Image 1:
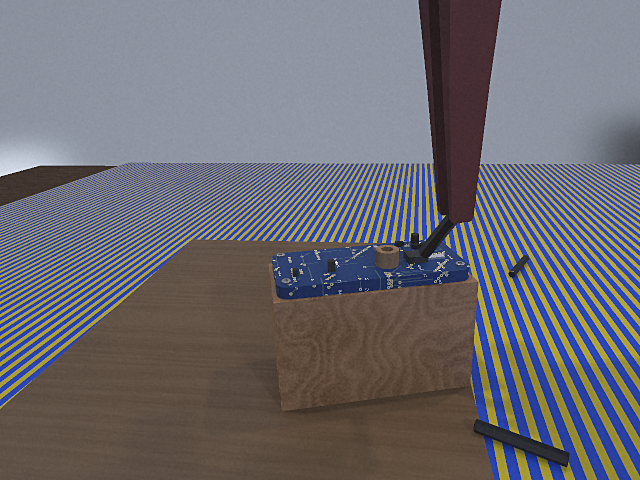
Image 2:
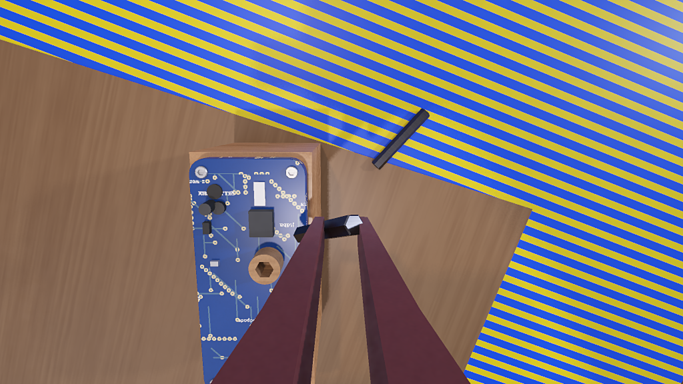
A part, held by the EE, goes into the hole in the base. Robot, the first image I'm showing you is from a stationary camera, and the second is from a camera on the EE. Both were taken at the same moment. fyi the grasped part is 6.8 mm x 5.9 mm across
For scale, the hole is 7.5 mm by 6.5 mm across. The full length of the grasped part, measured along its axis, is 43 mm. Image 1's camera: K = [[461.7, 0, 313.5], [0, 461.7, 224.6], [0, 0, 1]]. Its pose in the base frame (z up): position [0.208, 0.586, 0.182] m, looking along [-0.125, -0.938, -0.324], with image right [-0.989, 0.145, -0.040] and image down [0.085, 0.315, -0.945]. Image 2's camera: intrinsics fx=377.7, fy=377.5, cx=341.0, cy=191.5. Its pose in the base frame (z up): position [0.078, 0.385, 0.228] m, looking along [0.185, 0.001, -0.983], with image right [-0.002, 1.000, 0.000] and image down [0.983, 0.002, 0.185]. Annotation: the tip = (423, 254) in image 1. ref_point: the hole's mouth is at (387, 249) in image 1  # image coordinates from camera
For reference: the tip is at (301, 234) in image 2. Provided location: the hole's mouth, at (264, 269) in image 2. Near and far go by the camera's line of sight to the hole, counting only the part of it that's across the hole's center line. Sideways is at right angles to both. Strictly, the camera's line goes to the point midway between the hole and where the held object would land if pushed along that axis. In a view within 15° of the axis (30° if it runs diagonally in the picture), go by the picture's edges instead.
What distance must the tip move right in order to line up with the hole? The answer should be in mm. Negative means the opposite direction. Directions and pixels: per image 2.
-7.6
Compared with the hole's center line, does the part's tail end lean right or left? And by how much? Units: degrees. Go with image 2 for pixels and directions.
right, 16 deg
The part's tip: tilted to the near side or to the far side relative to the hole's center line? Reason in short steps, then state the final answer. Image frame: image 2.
Tip at (301, 234)
30 mm back along its center line: (334, 228)
If it were straight, that would be at (291, 263)
The difference has a component of 44.0 px to the near side
At about 3.02 px/mm, that's 44.0 / 3.02 = 14.6 mm
Its tail end leans asin(14.6 / 30) = 29° that way, so its tip points to the far side
Final answer: far side
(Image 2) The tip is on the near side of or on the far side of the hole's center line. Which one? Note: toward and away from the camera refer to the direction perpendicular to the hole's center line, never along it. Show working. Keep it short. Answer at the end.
Image 2: tip at (301, 234), hole at (264, 269)
Image 1: tip at (423, 254), hole at (387, 249)
Let g be the gap along the axis, d the offset away from image 2's camera, and s the offset to the right in image 2
s ≈ 7.6 mm
In image 2 it looks -17.9 mm out along the axis: 0.42 g + 0.91 d - 0.05 s = -17.9
In image 1 it looks -2.2 mm out along the axis: 0.93 g + 0.05 d - 0.37 s = -2.2
Solving: g = 1.7 mm, d = -20.1 mm
Final answer: near side
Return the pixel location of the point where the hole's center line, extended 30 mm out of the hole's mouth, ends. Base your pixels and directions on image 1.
(387, 197)
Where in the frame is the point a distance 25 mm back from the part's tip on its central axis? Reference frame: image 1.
(449, 222)
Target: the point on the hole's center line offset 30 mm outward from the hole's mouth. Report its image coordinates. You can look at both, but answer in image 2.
(245, 305)
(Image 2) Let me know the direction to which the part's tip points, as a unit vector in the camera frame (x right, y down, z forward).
[-0.45, 0.17, 0.88]
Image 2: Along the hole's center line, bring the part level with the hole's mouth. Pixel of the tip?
(301, 233)
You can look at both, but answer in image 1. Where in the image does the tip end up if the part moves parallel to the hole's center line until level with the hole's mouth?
(423, 256)
